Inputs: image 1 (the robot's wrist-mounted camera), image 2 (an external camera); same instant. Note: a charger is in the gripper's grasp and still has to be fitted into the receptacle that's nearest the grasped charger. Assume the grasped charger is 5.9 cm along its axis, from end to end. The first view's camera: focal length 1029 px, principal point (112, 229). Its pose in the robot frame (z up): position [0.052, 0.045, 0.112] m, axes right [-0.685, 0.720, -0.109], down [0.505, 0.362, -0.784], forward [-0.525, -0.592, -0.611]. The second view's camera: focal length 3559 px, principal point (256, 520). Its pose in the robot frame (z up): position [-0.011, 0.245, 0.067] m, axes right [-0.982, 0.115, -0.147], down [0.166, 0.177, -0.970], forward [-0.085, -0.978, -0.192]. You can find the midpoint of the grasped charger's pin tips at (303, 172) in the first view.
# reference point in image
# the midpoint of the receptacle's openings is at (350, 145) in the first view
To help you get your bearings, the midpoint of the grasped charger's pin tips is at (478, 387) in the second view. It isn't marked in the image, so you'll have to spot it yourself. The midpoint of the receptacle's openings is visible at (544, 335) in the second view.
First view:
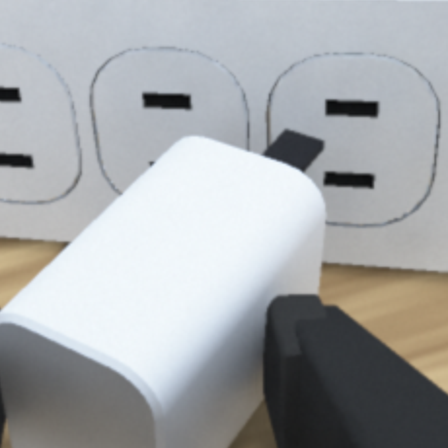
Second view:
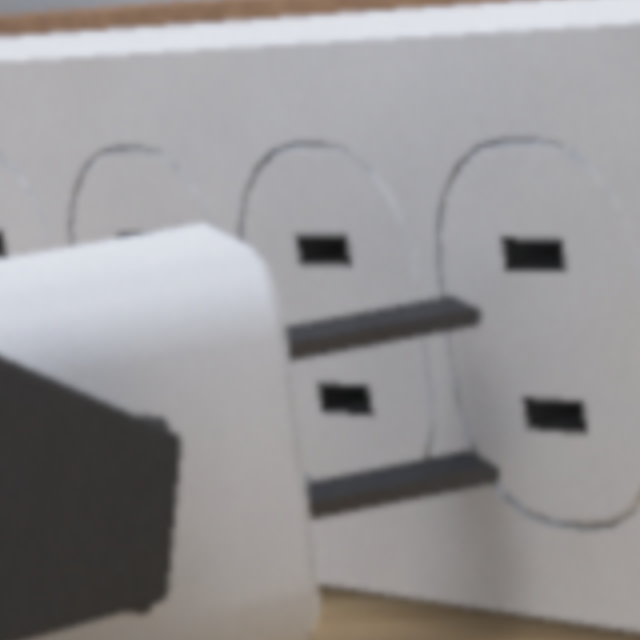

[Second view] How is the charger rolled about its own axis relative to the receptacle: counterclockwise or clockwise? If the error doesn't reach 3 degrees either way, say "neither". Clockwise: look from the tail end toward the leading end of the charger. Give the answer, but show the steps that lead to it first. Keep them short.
Across its leading end, its midline runs from (468, 300) to (488, 474)
Matched to the receptacle, that would run from (466, 299) to (490, 475)
So it's rolled about 4° clockwise
So: clockwise
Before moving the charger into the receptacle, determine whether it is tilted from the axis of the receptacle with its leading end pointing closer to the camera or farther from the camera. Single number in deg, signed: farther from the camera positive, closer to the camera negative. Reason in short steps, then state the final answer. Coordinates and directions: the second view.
If it were straight, the charger would be seen about 53° from end-on
It's seen about 72° from end-on
Its tail end leans 72 - 53 = 19° farther from the camera, so its leading end points closer to the camera
So: -19
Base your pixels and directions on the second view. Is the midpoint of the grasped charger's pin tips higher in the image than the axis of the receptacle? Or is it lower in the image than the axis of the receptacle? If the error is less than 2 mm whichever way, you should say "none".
lower
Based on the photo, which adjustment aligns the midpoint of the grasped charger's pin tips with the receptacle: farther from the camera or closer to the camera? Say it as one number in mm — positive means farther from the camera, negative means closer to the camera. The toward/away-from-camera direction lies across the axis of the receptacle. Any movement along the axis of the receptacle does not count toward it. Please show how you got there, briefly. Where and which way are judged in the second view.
The second view: leading end at (478, 387), receptacle at (544, 335)
The first view: leading end at (303, 172), receptacle at (350, 145)
Let g be the gap along the axis, d the offset away from the second view's camera, and s the offset downward in the second view
s ≈ 2.6 mm
In the second view it looks 6.0 mm out along the axis: 0.78 g + 0.62 d = 6.0
In the first view it looks -6.4 mm across the axis (right is positive): -0.96 d + 0.28 s = -6.4
Solving: g = 1.8 mm, d = 7.4 mm
So: -7.4
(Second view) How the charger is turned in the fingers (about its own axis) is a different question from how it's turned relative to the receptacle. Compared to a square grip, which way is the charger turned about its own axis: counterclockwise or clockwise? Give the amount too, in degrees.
1 degree counterclockwise
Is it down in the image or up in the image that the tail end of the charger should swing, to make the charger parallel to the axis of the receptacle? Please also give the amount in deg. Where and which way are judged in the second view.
4 degrees down
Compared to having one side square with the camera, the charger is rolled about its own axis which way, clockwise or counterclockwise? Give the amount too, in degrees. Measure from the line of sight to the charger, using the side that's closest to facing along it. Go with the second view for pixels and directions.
14 degrees clockwise
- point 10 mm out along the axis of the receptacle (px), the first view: (344, 184)
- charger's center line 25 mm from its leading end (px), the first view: (220, 267)
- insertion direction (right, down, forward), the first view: [0.25, -0.62, 0.75]
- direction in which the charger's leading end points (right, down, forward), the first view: [0.56, -0.56, 0.61]
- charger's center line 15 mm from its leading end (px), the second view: (298, 422)
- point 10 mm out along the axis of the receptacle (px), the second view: (444, 362)
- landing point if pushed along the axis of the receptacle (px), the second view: (496, 382)
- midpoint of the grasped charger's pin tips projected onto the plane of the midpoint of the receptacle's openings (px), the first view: (304, 165)
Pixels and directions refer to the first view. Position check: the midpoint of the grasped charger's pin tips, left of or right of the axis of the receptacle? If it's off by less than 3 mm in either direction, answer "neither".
left
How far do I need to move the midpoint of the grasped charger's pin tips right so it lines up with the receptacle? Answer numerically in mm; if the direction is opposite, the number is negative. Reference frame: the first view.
6.2
